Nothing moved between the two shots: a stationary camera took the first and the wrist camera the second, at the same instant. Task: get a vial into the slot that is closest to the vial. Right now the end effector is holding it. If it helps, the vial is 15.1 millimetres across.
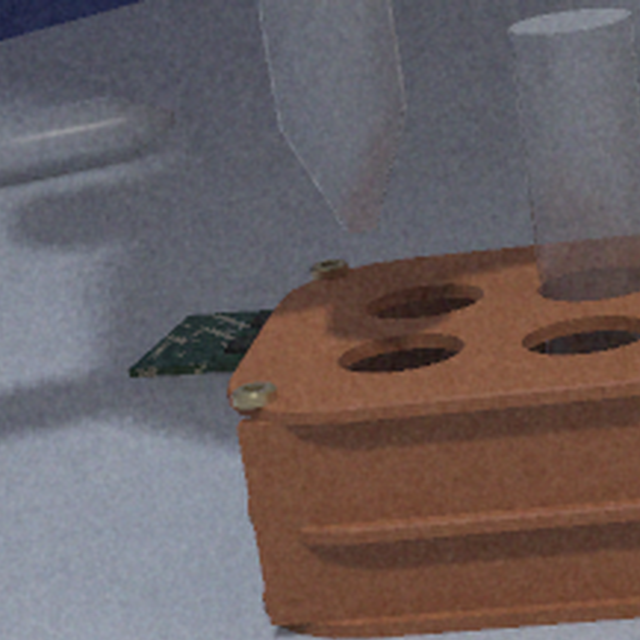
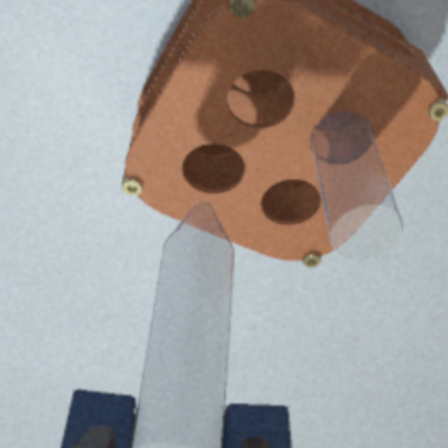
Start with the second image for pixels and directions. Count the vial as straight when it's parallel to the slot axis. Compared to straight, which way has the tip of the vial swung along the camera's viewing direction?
Toward the camera
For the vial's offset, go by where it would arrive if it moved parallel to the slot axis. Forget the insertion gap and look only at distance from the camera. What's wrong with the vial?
Too close to the camera.
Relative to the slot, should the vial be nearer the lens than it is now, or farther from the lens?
Farther
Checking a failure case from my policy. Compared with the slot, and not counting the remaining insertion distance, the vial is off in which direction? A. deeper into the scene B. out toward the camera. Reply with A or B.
B
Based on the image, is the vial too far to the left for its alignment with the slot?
Yes
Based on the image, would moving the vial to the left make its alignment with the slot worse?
Yes
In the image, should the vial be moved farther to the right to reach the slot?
Yes
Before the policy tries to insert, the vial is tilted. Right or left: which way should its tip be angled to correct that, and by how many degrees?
Left, 2 degrees
